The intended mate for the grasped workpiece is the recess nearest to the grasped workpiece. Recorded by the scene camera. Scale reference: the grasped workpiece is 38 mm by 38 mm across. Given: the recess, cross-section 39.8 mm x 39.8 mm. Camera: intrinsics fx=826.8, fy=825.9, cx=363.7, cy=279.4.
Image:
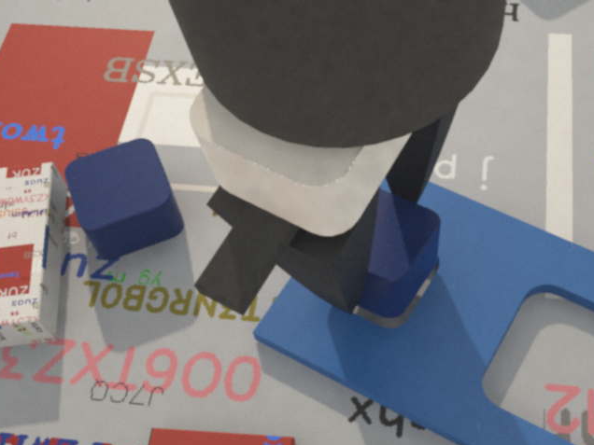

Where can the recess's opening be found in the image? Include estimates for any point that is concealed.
(378, 273)
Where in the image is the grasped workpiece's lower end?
(376, 269)
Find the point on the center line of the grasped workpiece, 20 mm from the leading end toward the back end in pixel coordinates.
(377, 235)
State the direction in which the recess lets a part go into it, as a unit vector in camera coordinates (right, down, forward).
[0.04, 0.49, 0.87]
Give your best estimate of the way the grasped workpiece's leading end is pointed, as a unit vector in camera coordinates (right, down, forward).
[0.01, 0.61, 0.79]
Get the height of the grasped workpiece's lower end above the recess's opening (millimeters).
6.1 mm
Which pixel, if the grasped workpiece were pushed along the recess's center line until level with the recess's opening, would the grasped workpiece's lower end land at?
(377, 277)
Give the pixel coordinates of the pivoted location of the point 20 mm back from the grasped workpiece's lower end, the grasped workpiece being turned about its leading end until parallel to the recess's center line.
(375, 242)
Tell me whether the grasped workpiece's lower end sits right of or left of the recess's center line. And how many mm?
Left, 0.5 mm
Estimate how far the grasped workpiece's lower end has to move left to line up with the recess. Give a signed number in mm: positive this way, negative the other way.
-0.5
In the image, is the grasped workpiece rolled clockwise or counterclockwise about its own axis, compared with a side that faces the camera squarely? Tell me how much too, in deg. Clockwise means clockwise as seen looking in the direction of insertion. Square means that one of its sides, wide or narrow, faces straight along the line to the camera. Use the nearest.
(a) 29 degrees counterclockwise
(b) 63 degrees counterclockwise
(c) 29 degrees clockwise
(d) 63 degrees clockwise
c
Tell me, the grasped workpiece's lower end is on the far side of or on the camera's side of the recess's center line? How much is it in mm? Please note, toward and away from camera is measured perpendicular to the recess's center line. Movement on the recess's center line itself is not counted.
Camera's side, 1.9 mm
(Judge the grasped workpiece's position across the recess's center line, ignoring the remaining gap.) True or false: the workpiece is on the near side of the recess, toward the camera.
True
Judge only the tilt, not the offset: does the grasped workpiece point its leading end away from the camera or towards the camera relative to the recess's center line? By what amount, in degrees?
Towards, 8 degrees
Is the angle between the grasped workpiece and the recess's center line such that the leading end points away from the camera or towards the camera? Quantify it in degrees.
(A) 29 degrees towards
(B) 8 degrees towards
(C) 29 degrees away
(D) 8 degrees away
B
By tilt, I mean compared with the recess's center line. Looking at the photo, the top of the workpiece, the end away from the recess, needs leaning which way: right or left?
left
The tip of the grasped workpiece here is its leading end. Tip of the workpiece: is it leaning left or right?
Left.
